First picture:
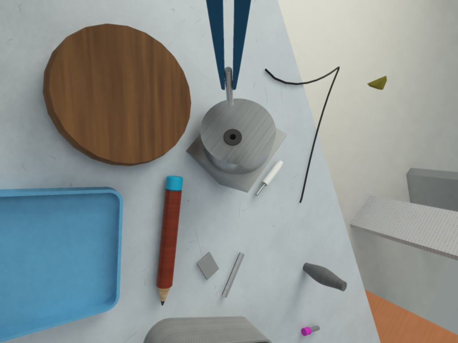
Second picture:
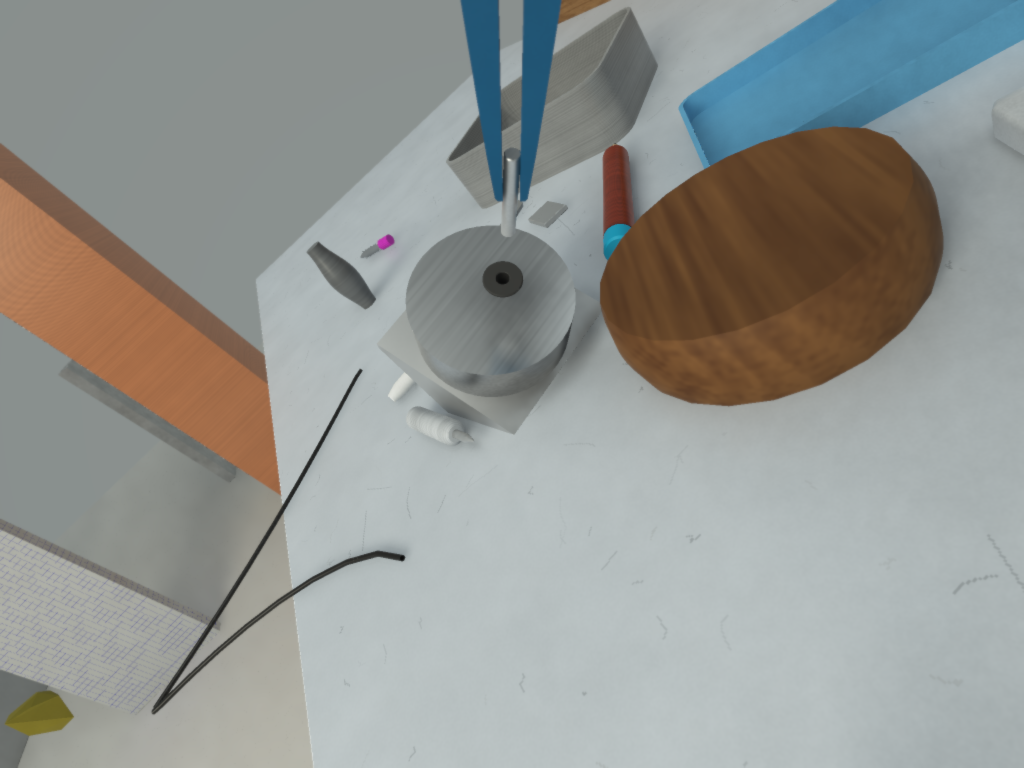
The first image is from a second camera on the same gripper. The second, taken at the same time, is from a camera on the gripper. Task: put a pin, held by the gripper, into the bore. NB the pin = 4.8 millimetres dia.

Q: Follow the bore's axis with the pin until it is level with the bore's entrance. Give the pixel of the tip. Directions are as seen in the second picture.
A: [508, 291]
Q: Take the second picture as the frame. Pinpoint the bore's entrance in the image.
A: [502, 278]
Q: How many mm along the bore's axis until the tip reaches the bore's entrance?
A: 38.7 mm
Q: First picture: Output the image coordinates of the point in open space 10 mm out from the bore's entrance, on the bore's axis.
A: [232, 130]
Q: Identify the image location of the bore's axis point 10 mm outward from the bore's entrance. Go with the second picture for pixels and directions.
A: [502, 264]
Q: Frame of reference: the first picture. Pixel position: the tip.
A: [230, 104]
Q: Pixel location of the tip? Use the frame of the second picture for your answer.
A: [508, 231]
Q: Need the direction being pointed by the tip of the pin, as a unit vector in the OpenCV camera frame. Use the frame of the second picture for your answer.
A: [-0.04, 0.36, 0.93]
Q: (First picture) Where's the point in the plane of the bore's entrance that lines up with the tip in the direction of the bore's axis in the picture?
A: [230, 130]
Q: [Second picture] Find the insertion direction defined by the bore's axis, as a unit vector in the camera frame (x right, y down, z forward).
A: [0.00, 0.36, 0.93]
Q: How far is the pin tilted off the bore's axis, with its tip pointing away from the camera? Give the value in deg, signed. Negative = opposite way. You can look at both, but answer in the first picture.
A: 0
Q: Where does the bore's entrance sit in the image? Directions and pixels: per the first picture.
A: [232, 136]
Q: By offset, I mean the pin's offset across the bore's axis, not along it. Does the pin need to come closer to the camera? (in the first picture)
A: Yes.
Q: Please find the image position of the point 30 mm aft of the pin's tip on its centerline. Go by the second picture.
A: [511, 166]
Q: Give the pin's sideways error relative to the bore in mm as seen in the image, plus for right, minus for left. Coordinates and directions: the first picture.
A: -2.5 mm
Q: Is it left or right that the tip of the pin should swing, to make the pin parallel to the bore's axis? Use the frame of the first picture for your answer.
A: left
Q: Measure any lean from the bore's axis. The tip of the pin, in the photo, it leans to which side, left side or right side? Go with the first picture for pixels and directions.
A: right
